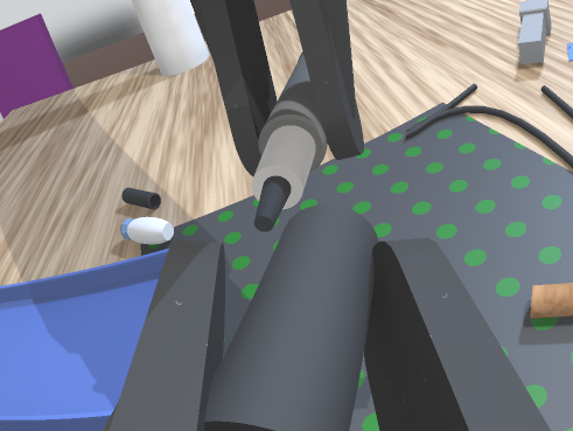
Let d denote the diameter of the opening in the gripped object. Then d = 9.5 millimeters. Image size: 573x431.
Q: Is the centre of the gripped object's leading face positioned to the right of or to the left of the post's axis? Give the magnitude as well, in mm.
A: 8.8 mm right

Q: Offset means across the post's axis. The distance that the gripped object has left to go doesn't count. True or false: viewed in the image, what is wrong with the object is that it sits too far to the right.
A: True

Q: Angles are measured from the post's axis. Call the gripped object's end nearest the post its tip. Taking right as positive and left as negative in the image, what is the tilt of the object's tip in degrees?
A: 4°

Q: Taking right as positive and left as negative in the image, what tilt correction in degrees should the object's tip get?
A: -4°

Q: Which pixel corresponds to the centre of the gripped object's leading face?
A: (330, 243)

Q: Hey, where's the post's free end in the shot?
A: (263, 224)

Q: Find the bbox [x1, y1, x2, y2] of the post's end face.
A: [254, 216, 273, 232]

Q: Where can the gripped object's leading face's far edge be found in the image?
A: (319, 276)

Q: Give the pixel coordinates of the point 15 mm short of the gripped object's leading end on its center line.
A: (305, 327)

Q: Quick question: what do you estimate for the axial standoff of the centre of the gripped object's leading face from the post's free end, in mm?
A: 2.7

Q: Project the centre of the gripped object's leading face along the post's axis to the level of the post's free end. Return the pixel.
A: (331, 230)

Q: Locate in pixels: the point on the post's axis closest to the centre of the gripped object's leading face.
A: (259, 235)
